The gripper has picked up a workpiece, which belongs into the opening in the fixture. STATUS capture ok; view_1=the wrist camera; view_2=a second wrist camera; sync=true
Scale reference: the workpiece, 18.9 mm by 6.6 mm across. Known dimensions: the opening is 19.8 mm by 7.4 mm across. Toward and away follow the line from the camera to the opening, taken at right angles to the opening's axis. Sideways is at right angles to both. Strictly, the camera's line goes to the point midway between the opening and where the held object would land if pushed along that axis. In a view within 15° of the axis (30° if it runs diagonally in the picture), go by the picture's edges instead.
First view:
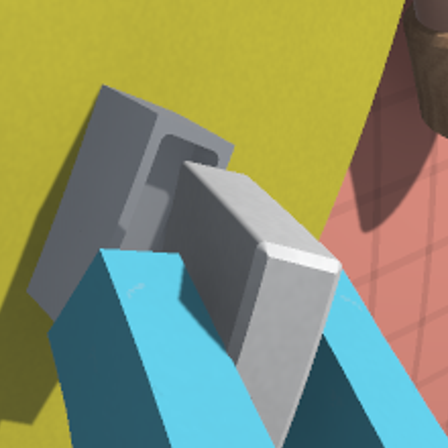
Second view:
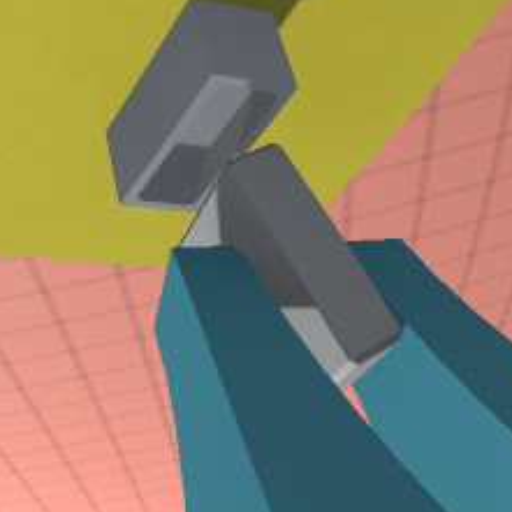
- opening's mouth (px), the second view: (205, 149)

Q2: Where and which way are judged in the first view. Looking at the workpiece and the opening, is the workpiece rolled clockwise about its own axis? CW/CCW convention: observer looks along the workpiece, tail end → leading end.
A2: no

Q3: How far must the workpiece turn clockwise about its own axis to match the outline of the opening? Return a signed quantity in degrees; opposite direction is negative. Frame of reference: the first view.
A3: 11

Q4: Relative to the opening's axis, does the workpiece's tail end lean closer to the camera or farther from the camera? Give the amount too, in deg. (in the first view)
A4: closer, 21 deg

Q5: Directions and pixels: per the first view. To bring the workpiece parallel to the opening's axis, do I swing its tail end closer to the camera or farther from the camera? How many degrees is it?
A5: farther, 21 deg
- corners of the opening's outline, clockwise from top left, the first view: (164, 131), (221, 154), (142, 343), (85, 329)
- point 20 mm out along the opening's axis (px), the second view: (245, 325)
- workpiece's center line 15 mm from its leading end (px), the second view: (298, 327)
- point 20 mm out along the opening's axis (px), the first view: (284, 352)
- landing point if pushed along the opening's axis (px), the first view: (153, 241)
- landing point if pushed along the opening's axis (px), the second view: (206, 150)
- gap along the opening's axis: 6.3 mm

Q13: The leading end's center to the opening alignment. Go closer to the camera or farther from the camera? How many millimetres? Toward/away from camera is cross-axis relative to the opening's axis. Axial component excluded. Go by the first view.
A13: farther, 0.2 mm

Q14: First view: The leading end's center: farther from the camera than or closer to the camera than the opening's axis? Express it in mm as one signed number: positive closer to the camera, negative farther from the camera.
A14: 0.2
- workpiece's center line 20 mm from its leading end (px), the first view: (254, 375)
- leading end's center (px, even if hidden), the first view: (190, 272)
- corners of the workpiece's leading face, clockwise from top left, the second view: (227, 161), (270, 143), (212, 236), (172, 253)
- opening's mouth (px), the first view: (155, 242)
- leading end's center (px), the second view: (219, 201)
